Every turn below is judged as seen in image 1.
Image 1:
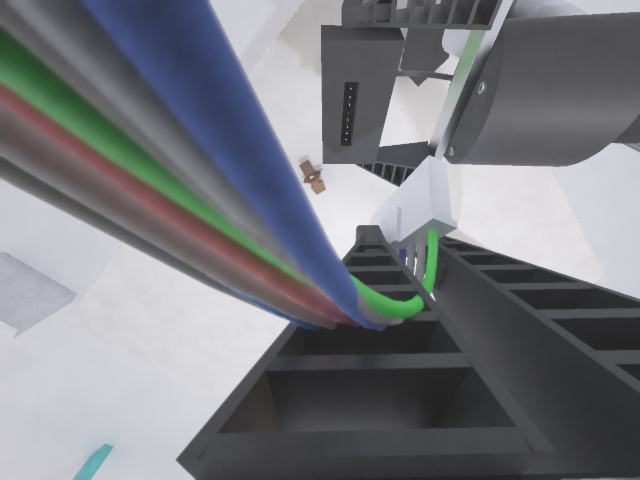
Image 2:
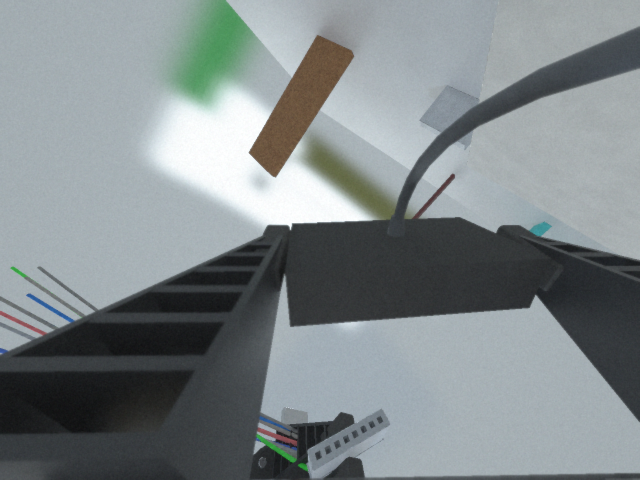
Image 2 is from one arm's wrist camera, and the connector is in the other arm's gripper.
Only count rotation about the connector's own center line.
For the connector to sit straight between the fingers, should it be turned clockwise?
No
